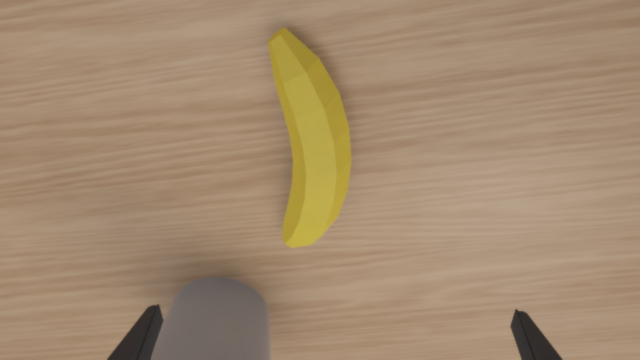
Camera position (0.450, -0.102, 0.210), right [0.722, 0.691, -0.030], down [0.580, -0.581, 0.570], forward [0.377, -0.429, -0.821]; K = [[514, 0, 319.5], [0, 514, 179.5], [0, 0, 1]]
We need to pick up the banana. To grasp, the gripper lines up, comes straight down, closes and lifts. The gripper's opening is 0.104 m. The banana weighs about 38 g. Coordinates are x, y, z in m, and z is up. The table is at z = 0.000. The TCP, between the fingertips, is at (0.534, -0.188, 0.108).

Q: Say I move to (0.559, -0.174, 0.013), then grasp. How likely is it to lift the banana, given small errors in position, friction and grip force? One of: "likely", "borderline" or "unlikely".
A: borderline

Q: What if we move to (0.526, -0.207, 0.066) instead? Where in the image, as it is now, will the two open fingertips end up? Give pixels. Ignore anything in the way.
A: (145, 238) and (422, 241)

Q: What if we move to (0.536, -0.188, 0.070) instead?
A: (195, 232) and (485, 235)

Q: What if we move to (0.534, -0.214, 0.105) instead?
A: (118, 343) and (439, 349)

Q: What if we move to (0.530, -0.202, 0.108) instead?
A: (125, 327) and (465, 333)

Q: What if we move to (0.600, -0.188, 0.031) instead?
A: (325, 253) and (549, 255)
